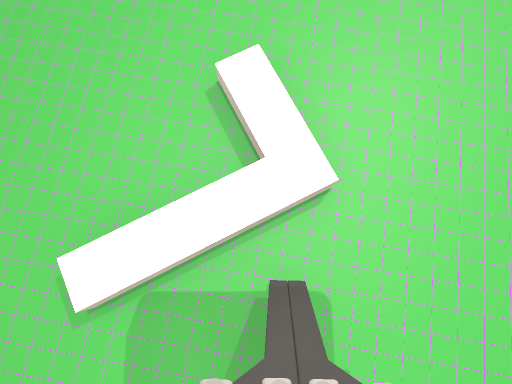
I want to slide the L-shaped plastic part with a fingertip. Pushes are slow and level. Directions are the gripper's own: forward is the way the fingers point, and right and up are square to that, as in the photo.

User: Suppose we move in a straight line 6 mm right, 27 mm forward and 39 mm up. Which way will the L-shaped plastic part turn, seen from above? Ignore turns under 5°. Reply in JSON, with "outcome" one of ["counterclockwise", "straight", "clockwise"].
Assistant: {"outcome": "counterclockwise"}

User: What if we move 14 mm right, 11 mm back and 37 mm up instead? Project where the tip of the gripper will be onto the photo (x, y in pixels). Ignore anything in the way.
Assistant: [343, 216]
